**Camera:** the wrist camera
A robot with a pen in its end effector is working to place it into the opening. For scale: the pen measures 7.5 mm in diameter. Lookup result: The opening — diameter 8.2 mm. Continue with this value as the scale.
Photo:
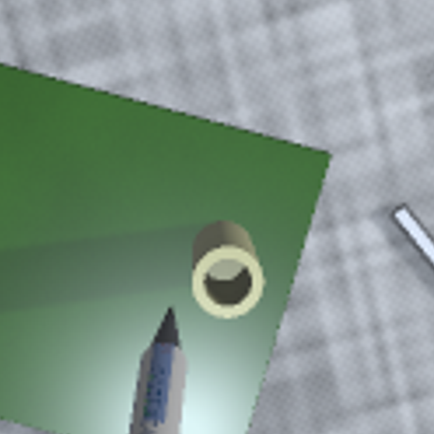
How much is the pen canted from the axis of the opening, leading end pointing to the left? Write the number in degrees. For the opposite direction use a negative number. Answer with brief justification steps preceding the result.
Leading end at (171, 308)
30 mm back along its center line: (157, 411)
If it were straight, that would be at (167, 345)
The difference has a component of 10.3 px to the left
At about 6.69 px/mm, that's 10.3 / 6.69 = 1.5 mm
Its rear end leans asin(1.5 / 30) = 3° that way, so its leading end points to the right
Answer: -3
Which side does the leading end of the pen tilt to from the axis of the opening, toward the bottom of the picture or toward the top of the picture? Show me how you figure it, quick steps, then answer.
Leading end at (171, 308)
30 mm back along its center line: (157, 411)
If it were straight, that would be at (167, 345)
The difference has a component of 69.8 px toward the bottom of the picture
At about 6.52 px/mm, that's 69.8 / 6.52 = 10.7 mm
Its rear end leans asin(10.7 / 30) = 21° that way, so its leading end points toward the top of the picture
Answer: up
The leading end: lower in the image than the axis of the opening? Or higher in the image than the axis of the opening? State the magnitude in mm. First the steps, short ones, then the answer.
Leading end at (171, 308), opening at (227, 282)
Gap along the axis ≈ 1.4 mm
Pushed straight in, it lands at (171, 306)
Its miss has a component of 24.9 px toward the bottom of the picture
Scale that way ≈ 5.85 px/mm
Offset = 24.9 / 5.85 = 4.3 mm
Answer: lower, 4.3 mm
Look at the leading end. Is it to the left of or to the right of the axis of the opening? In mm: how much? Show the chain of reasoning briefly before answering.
Leading end at (171, 308), opening at (227, 282)
Gap along the axis ≈ 1.4 mm
Pushed straight in, it lands at (171, 306)
Its miss has a component of 56.2 px to the left
Scale that way ≈ 5.88 px/mm
Offset = 56.2 / 5.88 = 9.6 mm
Answer: left, 9.6 mm
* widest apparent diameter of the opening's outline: 49 px
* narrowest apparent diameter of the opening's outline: 47 px
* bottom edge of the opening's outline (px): (227, 306)
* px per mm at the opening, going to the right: 5.9
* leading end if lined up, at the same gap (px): (228, 283)
